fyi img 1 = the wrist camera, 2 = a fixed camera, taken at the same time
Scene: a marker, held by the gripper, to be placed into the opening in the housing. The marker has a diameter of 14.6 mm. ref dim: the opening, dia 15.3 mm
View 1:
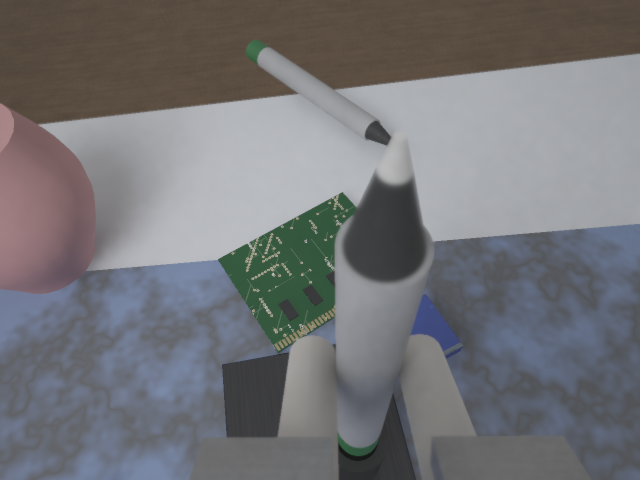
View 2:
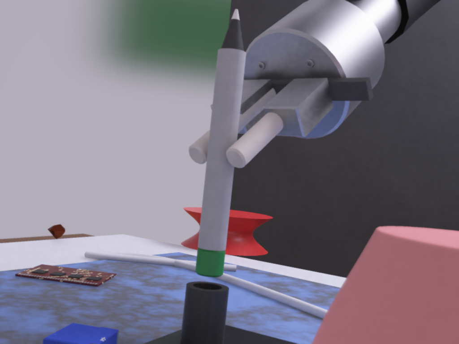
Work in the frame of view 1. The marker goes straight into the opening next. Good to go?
Yes. It's lined up and straight, so guide it straight in.
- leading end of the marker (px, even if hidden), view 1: [357, 433]
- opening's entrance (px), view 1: [356, 437]
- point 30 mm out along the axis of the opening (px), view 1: [360, 415]
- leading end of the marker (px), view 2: [208, 274]
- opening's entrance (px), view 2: [207, 286]
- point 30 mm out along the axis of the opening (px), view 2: [213, 228]
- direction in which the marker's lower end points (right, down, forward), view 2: [-0.10, 0.99, 0.01]
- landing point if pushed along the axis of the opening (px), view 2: [207, 286]
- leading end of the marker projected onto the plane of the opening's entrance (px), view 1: [357, 437]
